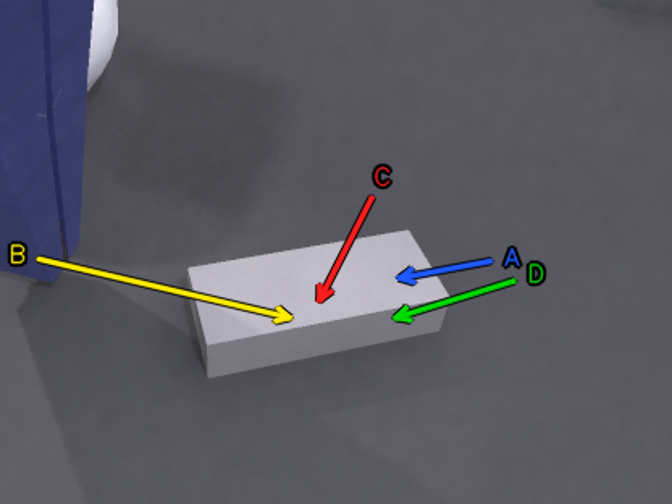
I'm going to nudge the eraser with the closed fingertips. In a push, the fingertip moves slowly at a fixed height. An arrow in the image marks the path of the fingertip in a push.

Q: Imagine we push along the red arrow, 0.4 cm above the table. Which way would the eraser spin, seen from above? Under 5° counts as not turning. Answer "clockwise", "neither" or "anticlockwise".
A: clockwise
